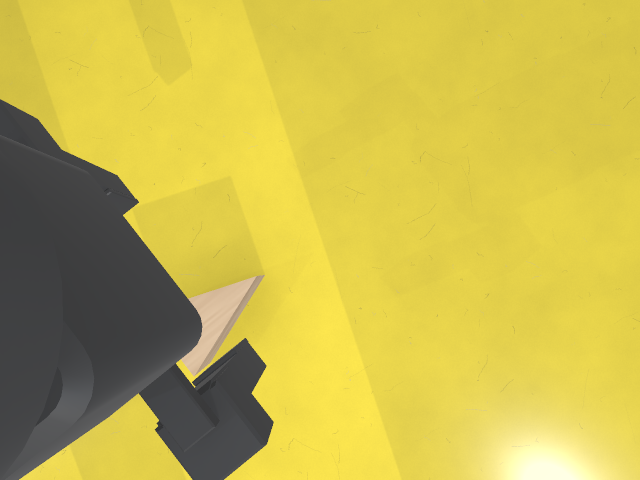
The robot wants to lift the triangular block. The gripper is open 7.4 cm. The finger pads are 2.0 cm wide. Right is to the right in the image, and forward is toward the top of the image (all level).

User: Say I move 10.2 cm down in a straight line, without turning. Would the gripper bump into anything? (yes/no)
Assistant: yes
